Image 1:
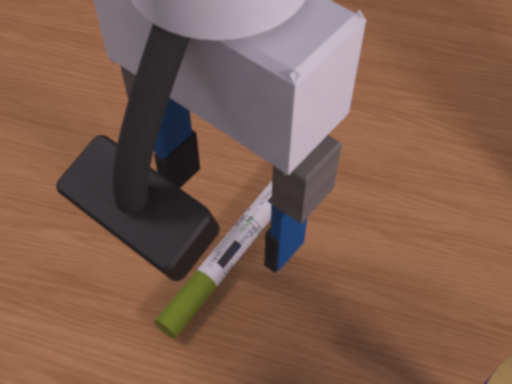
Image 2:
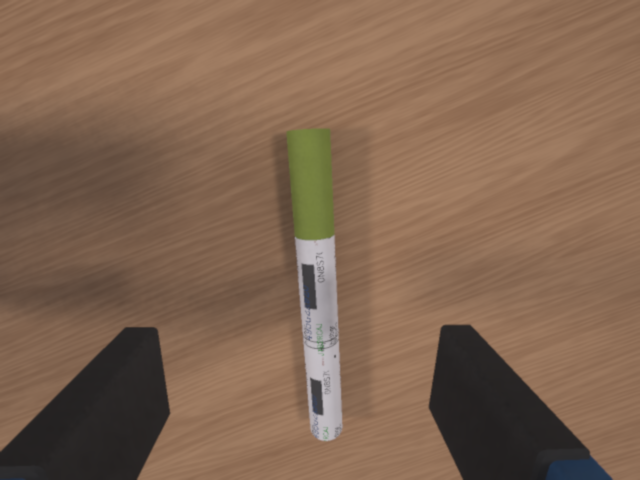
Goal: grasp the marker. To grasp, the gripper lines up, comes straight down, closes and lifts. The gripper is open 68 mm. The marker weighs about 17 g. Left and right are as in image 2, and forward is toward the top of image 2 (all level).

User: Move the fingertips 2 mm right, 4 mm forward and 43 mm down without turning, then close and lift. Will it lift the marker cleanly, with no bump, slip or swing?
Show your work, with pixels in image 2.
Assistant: Open fingertips: (218, 282) and (394, 282)
Their height above the table: 19 mm
Way in: clear.
Between the pads: nothing. They close 3 mm short of it.
Answer: No.
